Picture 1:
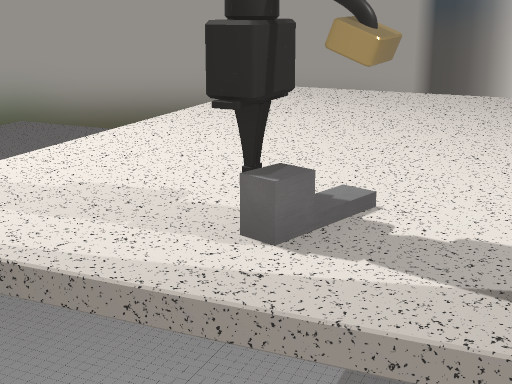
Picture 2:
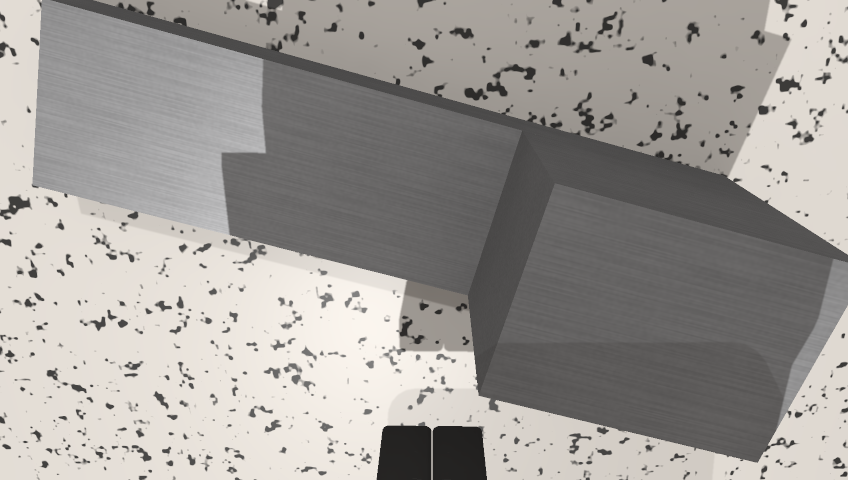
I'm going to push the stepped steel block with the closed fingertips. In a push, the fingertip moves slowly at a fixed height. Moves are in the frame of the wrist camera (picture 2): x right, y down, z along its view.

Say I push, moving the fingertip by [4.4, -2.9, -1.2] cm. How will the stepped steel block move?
It slides, and turns counterclockwise by about 15° (seen from above).
